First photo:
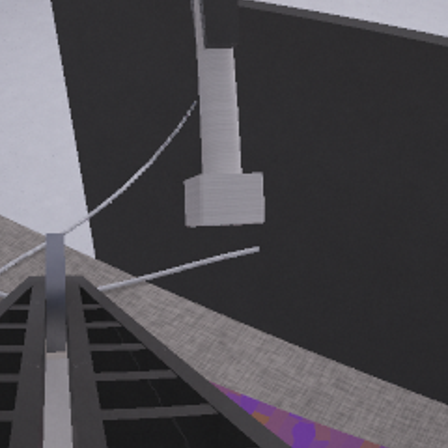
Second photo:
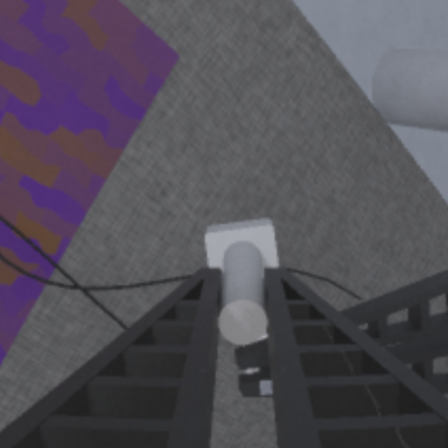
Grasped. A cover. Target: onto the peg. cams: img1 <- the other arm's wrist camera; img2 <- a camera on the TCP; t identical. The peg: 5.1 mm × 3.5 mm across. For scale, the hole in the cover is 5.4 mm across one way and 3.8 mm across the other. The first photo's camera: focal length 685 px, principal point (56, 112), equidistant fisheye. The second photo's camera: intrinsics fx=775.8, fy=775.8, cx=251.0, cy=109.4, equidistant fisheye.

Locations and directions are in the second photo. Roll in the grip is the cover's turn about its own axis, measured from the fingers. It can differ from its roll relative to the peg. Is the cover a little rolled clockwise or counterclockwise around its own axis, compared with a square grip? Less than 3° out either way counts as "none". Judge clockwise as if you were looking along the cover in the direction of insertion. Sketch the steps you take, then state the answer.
Across its leading end, its midline runs from (210, 254) to (275, 245)
Square in the fingers, that would run from (210, 250) to (275, 249)
So it's rolled about 7° counterclockwise
Answer: counterclockwise
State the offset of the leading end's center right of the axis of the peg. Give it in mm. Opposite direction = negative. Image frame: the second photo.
-4.3
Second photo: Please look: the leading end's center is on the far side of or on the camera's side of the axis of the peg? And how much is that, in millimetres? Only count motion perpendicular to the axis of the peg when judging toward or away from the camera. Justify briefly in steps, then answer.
The second photo: leading end at (242, 249), peg at (271, 386)
The first photo: leading end at (223, 224), peg at (54, 233)
Let g be the gap along the axis, d the offset away from the second photo's camera, and s the offset to the right in the second photo
s ≈ -4.3 mm
In the second photo it looks -30.1 mm out along the axis: 0.37 g + 0.93 d + 0.03 s = -30.1
In the first photo it looks 0.7 mm out along the axis: 1.0 g + 0.01 s = 0.7
Solving: g = 0.7 mm, d = -32.5 mm
Answer: camera's side, 32.5 mm
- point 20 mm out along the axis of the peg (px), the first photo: (53, 126)
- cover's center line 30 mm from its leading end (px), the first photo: (216, 73)
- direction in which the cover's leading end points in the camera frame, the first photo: [0.01, 0.98, -0.18]
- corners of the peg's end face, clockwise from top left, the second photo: (259, 381), (282, 378), (283, 392), (261, 395)
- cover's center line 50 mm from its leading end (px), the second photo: (242, 313)
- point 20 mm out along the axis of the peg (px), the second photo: (275, 422)
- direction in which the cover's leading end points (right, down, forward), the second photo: [-0.01, -0.02, 1.00]
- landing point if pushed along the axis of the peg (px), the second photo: (242, 249)
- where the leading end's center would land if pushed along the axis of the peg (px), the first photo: (223, 228)
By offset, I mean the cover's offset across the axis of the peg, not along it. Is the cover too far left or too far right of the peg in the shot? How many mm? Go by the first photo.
Right, 32.0 mm
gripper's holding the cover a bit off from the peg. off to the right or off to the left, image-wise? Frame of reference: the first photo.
to the right
